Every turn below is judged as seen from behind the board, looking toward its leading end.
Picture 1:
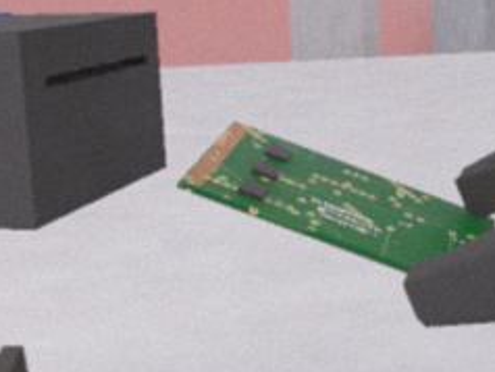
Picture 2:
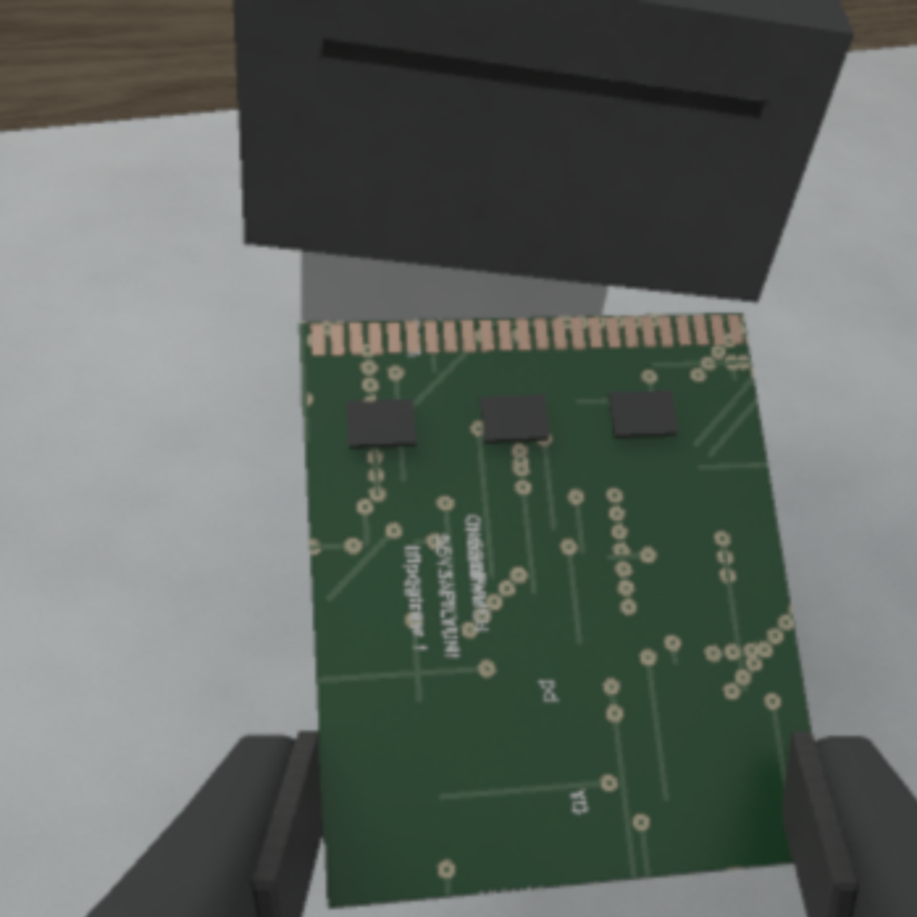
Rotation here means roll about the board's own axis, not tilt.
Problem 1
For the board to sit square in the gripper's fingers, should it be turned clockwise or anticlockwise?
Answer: anticlockwise
